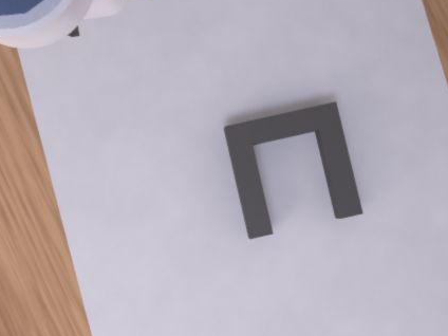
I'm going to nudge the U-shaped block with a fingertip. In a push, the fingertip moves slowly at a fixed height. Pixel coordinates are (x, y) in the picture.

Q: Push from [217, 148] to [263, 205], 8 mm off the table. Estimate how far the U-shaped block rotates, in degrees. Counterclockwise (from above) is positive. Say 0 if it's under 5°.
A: 17

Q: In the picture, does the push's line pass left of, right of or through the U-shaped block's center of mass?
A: Left of it

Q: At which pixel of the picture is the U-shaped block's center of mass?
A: [289, 160]

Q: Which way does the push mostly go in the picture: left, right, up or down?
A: down
